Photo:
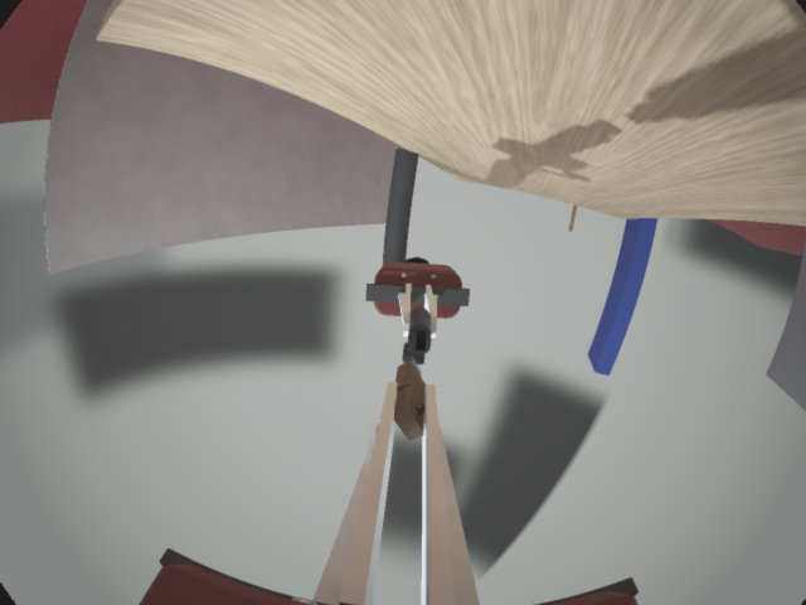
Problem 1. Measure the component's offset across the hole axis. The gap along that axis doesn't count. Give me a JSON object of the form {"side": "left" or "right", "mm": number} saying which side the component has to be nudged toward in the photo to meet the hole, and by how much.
{"side": "right", "mm": 5}

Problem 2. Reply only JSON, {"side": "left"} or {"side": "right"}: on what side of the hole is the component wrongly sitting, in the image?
{"side": "left"}

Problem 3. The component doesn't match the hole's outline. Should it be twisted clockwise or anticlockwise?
clockwise

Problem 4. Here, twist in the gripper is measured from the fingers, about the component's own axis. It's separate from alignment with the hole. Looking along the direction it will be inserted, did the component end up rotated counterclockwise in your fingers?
Yes

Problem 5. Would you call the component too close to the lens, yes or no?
No

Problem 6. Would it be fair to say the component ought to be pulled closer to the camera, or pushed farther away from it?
pulled

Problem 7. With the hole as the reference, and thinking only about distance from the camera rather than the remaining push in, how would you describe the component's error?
Further from the camera than the target
